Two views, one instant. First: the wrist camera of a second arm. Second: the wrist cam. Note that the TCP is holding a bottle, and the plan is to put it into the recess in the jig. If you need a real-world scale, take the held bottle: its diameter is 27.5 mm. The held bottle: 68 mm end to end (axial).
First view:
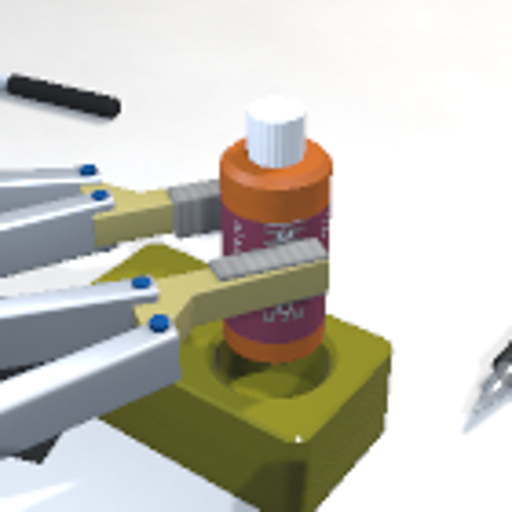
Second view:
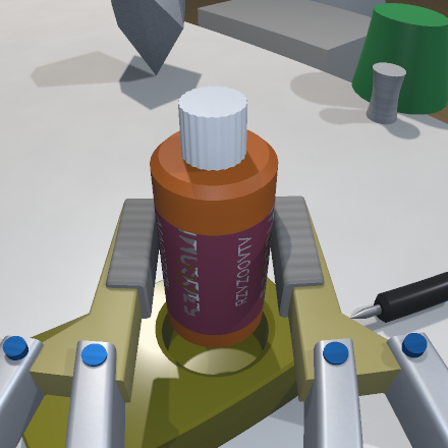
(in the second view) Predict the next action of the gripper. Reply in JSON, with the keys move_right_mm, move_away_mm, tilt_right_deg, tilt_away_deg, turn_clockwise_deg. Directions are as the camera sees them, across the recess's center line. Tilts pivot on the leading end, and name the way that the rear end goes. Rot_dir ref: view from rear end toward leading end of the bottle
{"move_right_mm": 0.1, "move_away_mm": -0.4, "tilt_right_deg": 0, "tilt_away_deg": 0, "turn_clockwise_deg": 0}

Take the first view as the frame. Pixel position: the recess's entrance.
[272, 354]

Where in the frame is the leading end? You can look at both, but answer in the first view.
[273, 335]

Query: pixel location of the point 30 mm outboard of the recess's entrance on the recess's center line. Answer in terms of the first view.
[273, 265]

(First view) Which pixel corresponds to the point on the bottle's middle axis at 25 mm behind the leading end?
[274, 260]

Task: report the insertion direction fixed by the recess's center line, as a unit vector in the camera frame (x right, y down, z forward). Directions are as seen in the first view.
[0.02, 0.85, 0.53]

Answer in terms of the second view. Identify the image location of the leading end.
[215, 312]

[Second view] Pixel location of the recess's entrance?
[215, 325]

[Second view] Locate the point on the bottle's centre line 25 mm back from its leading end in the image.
[214, 254]

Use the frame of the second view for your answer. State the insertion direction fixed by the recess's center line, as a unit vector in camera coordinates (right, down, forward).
[0.05, 0.85, 0.53]

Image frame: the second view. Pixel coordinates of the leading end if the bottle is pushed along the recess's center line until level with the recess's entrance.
[215, 324]

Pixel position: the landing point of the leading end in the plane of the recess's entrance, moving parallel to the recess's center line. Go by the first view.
[273, 353]
